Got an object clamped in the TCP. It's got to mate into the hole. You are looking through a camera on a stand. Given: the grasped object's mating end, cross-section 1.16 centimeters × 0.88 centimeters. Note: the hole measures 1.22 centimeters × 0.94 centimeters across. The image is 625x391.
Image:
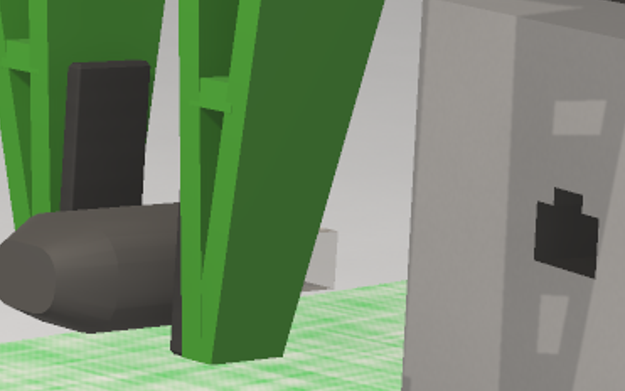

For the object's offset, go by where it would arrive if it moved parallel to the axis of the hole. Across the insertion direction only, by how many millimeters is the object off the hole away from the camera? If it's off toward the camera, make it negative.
+1.0 mm
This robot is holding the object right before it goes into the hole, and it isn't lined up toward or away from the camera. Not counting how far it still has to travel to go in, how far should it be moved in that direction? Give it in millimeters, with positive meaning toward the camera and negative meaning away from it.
+1.0 mm
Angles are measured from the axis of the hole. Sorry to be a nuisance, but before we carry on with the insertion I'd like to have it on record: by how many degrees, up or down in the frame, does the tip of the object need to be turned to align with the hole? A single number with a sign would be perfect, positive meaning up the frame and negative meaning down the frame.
-1.7°
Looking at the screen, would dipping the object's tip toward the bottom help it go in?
Yes
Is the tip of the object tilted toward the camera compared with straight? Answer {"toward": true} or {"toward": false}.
{"toward": false}
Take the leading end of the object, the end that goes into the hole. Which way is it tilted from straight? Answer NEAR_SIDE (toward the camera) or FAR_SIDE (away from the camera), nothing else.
FAR_SIDE
